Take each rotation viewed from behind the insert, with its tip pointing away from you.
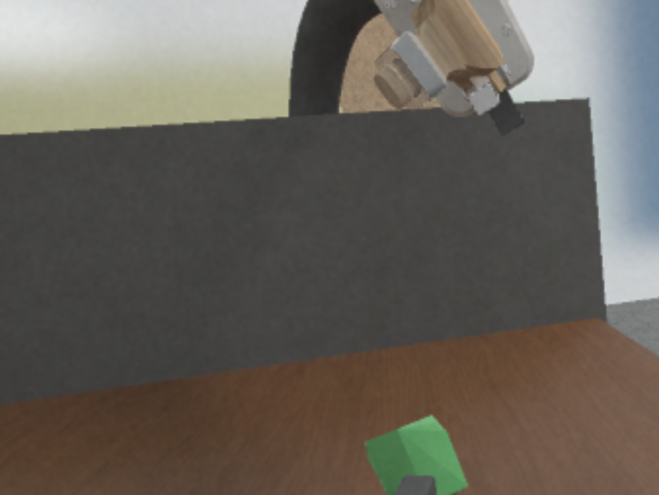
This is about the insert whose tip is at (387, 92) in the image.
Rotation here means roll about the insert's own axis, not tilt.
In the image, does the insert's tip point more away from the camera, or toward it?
Toward
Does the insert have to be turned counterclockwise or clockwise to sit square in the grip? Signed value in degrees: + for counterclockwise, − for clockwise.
+9
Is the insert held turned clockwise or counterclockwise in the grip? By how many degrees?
9 degrees clockwise
